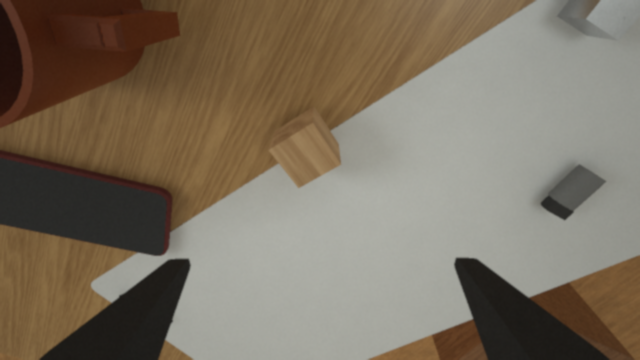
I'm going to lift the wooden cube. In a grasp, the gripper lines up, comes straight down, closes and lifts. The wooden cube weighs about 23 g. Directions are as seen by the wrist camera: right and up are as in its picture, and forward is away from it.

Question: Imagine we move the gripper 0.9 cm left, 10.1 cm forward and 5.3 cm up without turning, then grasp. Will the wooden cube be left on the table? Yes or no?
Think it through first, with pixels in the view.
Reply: Open fingertips: (235, 146) and (379, 145)
Their height above the table: 1.8 cm
Way in: clear.
The fingers overlap it by 1.6 cm from their tips.
Width at the pads: 4.5 cm
Once gripped, the pads press on it about 10° from head-on.
Weight: about 23 g
Center of mass: (306, 146), 0.1 cm horizontally from the middle of where it's gripped
The pads can hold that.
Answer: No
